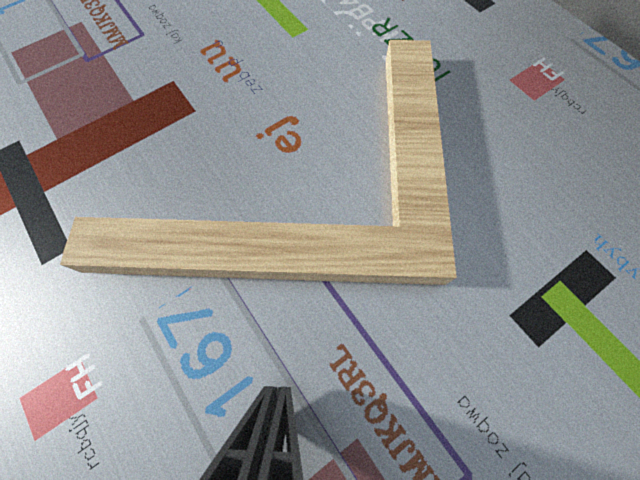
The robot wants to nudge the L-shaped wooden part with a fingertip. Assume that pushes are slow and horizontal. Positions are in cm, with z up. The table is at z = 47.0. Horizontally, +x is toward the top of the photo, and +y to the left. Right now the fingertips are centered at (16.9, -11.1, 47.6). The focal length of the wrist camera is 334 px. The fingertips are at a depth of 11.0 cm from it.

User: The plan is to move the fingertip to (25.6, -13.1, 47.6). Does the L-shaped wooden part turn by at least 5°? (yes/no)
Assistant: no
